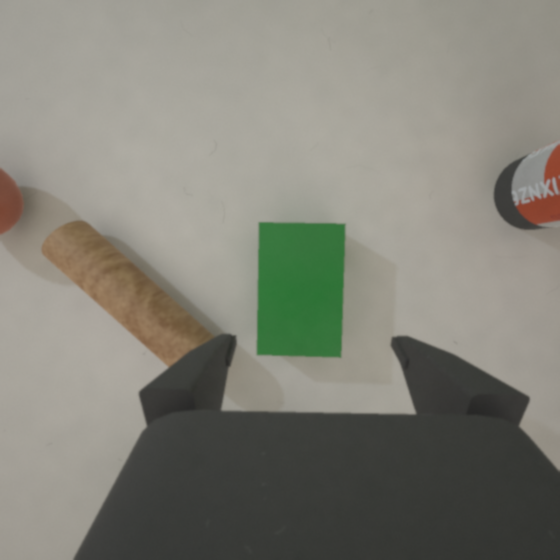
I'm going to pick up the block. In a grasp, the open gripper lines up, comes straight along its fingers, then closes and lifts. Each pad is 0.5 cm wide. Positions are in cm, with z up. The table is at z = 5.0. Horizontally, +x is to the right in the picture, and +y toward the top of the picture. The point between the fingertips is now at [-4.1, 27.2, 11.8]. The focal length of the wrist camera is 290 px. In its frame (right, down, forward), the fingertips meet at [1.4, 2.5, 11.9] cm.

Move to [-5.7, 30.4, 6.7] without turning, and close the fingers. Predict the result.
A finger hits the block on the way in.

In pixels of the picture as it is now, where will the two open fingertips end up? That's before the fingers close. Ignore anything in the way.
[225, 261] and [333, 262]

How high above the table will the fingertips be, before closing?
1.7 cm
